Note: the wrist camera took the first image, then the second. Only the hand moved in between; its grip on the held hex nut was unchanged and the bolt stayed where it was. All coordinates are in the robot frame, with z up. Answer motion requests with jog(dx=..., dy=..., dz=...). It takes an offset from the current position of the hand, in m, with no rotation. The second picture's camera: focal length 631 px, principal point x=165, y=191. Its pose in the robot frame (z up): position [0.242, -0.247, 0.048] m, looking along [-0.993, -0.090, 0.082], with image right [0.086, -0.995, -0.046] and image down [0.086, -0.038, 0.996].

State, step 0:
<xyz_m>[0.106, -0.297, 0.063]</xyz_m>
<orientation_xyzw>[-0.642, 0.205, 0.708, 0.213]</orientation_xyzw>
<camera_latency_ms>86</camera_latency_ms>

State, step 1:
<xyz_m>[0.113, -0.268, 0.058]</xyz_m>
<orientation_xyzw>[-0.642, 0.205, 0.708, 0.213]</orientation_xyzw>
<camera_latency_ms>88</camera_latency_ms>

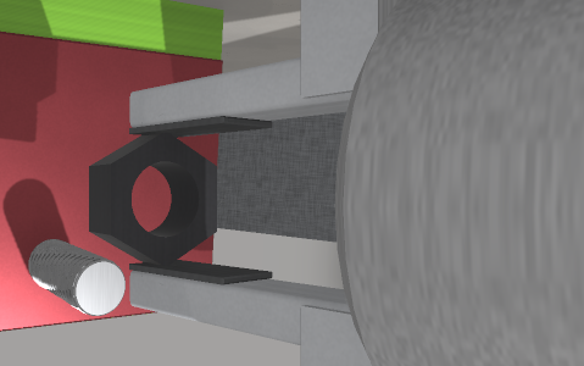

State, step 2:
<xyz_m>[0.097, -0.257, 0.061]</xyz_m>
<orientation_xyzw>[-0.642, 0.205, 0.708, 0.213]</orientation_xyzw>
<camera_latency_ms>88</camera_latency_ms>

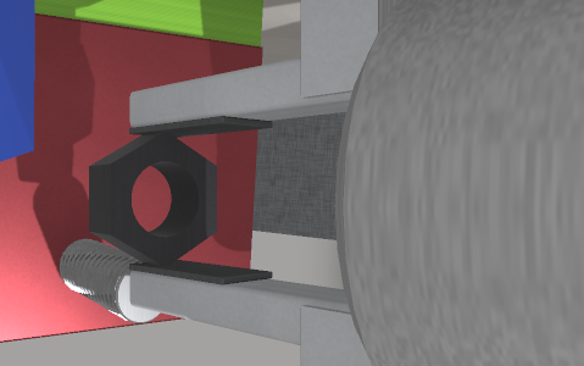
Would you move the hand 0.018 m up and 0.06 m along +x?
jog(dx=0.060, dy=0.000, dz=0.018)
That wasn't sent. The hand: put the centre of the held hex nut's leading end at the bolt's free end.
jog(dx=-0.003, dy=-0.002, dz=0.023)
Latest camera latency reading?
88 ms
